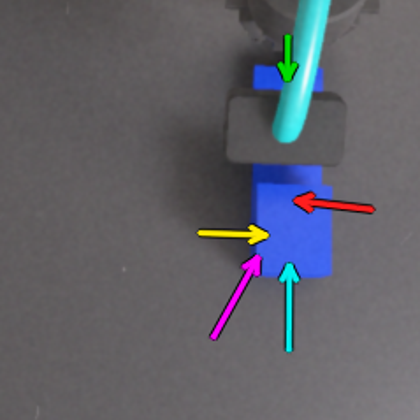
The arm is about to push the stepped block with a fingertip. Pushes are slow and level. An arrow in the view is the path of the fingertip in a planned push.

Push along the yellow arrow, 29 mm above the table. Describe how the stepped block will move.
It slides, and turns counterclockwise by about 15° (seen from above).
